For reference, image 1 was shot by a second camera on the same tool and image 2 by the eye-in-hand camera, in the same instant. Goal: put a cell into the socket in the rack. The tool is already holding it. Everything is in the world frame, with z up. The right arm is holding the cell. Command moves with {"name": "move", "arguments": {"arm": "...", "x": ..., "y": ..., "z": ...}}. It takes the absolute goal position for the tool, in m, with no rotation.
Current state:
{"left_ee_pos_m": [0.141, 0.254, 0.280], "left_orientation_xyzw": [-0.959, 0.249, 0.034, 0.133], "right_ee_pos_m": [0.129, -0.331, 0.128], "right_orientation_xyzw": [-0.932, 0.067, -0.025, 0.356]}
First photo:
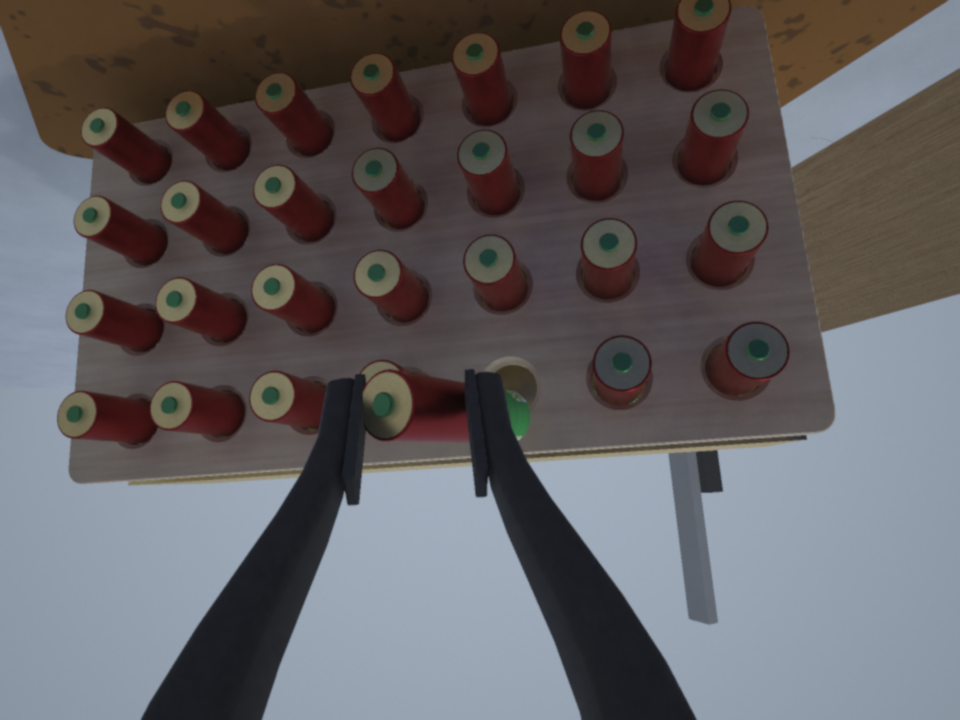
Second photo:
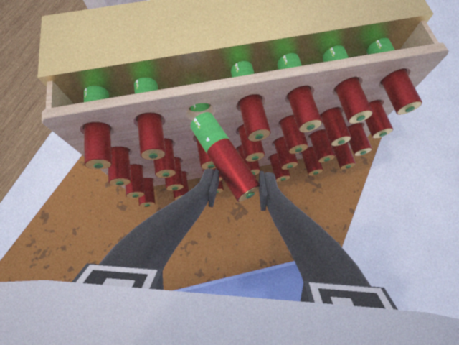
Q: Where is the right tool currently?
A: [0.129, -0.331, 0.128]
